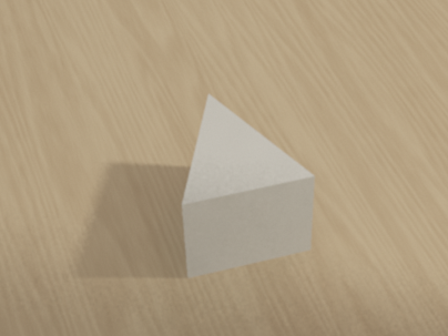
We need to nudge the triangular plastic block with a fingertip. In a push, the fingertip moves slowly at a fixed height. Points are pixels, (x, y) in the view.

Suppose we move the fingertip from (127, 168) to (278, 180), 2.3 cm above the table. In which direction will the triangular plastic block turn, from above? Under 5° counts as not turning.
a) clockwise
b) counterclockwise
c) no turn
a
